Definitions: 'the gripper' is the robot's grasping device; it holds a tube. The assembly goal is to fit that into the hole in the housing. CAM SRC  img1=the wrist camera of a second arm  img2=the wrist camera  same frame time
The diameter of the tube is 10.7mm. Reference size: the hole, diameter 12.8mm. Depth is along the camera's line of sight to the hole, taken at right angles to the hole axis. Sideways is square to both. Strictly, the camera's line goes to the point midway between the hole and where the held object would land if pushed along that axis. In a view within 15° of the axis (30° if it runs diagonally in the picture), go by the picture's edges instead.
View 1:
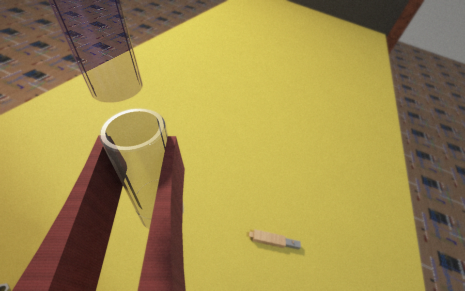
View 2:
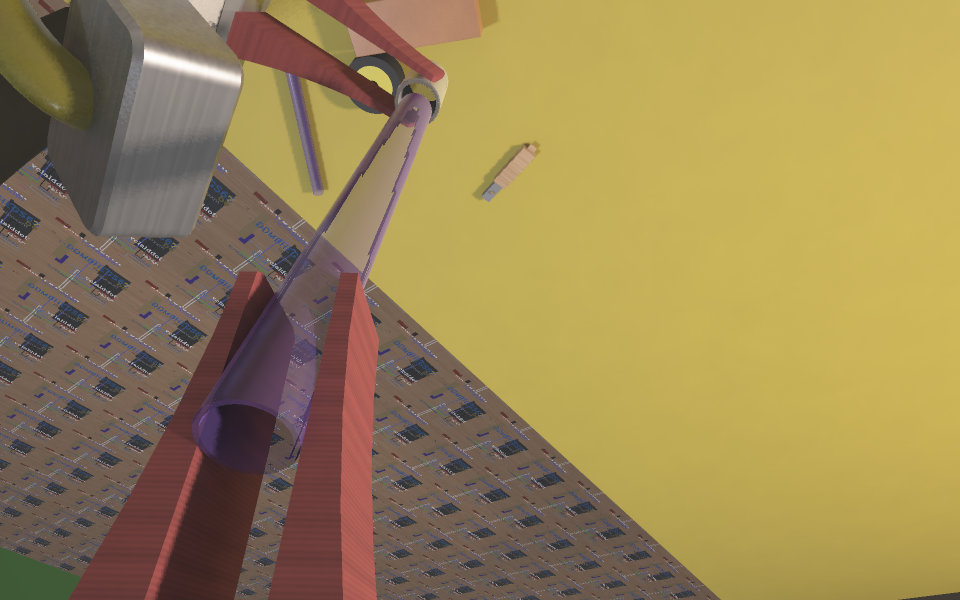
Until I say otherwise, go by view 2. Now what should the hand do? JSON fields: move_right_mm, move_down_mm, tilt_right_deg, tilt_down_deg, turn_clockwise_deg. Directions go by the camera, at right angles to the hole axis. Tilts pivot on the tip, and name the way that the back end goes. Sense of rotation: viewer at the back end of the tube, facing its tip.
{"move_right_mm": -0.7, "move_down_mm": 0.2, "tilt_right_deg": 0, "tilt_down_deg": 0, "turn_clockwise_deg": 0}

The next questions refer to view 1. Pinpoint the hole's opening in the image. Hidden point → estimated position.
(132, 127)

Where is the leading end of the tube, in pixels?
(117, 87)

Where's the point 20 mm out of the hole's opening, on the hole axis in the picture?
(105, 49)

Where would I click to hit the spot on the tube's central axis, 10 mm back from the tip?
(101, 42)

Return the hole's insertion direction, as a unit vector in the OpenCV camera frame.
[-0.02, 0.69, 0.73]

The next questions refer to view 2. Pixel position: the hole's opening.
(417, 103)

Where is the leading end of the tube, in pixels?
(415, 110)

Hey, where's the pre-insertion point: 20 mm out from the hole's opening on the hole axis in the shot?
(409, 117)

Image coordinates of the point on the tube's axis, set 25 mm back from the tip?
(404, 131)

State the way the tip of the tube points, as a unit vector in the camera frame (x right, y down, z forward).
[0.02, -0.53, 0.85]

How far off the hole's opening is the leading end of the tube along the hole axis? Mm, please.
11.2 mm

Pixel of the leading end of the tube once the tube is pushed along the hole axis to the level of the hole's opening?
(419, 102)

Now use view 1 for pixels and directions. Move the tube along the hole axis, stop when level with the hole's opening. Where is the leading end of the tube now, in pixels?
(131, 126)

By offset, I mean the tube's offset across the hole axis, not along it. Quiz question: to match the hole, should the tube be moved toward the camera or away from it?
Toward it

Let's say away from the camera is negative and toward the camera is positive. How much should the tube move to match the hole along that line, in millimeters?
+0.7 mm
